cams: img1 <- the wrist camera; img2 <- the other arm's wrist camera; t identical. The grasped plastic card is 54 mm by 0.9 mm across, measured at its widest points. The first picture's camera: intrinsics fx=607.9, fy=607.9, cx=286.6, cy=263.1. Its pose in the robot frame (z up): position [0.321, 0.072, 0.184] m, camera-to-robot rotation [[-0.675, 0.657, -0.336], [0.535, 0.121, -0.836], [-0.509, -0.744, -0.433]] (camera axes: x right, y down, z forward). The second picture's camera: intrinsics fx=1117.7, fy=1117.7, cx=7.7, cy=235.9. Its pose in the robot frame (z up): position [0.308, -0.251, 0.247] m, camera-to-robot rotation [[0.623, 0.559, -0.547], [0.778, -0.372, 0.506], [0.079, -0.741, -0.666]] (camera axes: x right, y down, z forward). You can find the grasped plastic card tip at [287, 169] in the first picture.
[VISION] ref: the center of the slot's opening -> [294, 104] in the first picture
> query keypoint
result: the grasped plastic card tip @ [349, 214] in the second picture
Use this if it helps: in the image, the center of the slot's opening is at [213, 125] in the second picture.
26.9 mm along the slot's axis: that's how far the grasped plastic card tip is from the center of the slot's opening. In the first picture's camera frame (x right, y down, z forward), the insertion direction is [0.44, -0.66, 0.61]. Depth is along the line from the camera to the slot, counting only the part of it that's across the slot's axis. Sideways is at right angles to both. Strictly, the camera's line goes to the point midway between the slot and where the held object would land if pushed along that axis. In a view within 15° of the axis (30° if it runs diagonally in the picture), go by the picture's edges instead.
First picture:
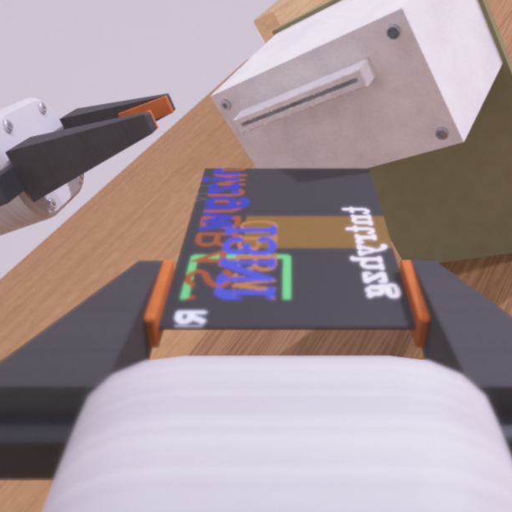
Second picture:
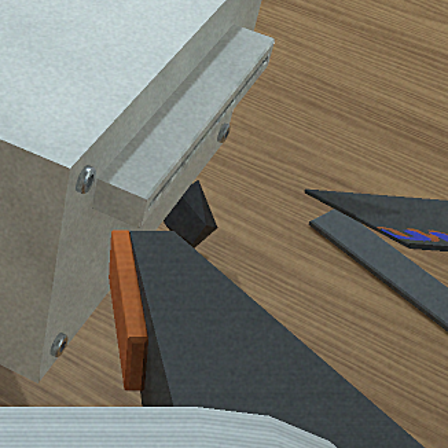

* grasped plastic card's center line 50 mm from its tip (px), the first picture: [287, 243]
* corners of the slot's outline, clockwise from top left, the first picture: [241, 123], [354, 78], [356, 82], [243, 126]
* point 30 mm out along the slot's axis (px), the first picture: [254, 150]
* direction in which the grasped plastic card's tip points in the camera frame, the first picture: [0.00, -0.52, 0.85]
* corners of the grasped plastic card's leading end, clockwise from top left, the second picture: [306, 189], [405, 241], [404, 246], [305, 194]
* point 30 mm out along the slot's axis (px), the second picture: [376, 188]
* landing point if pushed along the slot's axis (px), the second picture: [212, 160]
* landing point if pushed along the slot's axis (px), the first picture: [320, 126]
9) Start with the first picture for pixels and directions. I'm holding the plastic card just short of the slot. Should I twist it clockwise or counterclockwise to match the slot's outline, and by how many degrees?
Counterclockwise, 31 degrees.
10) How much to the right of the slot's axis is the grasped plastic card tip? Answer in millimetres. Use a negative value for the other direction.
12.0
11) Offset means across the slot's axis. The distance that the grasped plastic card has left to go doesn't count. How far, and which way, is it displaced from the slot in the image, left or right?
12.0 mm right
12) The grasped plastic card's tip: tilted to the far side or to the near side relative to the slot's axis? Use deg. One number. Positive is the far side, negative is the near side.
28
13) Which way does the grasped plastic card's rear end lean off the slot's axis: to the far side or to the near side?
near side
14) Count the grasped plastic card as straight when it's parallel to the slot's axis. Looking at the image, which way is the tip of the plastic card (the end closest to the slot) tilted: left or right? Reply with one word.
left
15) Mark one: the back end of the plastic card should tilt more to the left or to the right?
left
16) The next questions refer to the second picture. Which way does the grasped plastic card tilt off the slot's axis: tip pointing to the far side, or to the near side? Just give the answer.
near side
